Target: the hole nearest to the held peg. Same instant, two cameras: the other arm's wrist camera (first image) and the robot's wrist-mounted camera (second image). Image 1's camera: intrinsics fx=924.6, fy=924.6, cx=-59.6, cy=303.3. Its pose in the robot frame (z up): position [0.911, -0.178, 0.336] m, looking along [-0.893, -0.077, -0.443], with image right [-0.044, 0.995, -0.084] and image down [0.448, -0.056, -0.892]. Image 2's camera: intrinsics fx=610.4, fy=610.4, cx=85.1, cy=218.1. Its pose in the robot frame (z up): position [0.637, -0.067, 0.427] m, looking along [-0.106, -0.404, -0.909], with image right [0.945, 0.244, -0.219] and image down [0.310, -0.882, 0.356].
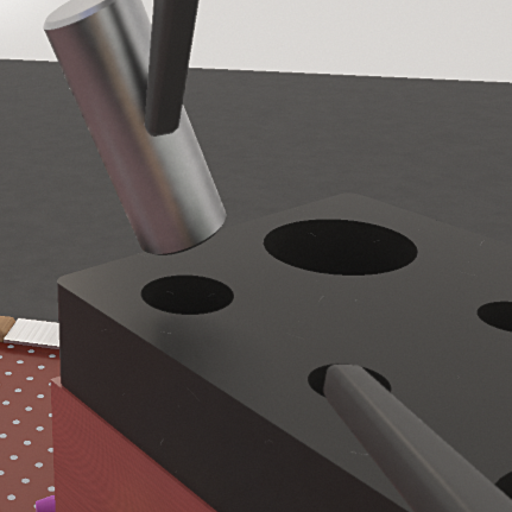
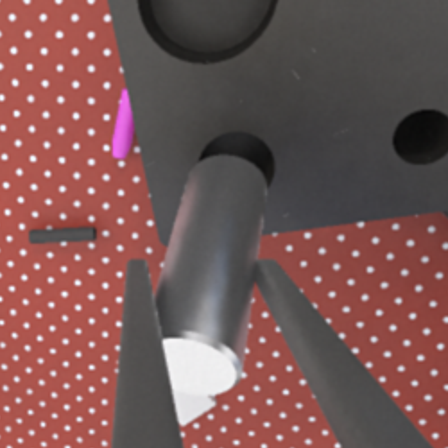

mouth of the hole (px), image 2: (235, 168)
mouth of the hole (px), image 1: (186, 294)
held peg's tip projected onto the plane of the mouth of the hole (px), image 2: (227, 168)
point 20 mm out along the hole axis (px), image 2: (236, 185)
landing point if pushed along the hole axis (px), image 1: (181, 290)
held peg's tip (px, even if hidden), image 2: (226, 184)
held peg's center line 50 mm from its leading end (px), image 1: (119, 80)
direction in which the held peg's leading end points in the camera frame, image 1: [0.45, 0.80, 0.38]
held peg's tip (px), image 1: (183, 232)
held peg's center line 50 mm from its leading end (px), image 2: (203, 297)

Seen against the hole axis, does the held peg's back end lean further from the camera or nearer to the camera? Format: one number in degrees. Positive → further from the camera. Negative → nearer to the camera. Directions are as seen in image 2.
+21

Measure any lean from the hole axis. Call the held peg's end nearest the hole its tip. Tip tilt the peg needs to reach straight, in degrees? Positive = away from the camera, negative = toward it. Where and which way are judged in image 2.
+21°
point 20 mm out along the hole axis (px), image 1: (189, 232)

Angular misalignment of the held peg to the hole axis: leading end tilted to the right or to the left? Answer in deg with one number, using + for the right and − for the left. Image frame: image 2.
+7

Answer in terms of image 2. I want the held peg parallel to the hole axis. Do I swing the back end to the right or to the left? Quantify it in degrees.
right, 7°
